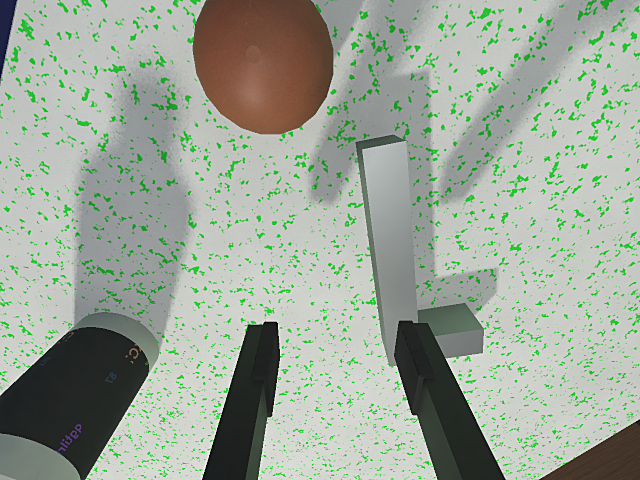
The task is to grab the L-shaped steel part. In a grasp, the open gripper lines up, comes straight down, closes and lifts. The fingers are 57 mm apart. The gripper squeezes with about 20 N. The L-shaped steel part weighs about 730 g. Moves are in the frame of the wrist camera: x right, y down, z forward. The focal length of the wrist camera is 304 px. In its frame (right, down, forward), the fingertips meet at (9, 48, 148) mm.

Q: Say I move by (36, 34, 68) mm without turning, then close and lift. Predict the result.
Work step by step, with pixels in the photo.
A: Open fingertips: (343, 356) and (423, 355)
Their height above the table: 9 mm
Way in: clear.
The fingers overlap it by 17 mm from their tips.
They meet a corner or a slope.
That's too steep for friction to hold.
Answer: It slips out as the fingers close.

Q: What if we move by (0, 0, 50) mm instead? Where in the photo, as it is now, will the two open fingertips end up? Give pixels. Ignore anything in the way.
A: (289, 314) and (376, 313)

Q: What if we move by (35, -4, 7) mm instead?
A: (349, 326) and (460, 325)

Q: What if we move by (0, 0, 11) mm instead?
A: (281, 333) and (390, 332)

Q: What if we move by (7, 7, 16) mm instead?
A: (295, 343) and (400, 342)

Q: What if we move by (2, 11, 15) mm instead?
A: (286, 350) and (391, 349)

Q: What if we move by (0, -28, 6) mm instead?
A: (280, 279) and (392, 279)

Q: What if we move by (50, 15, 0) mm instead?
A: (381, 371) and (497, 370)
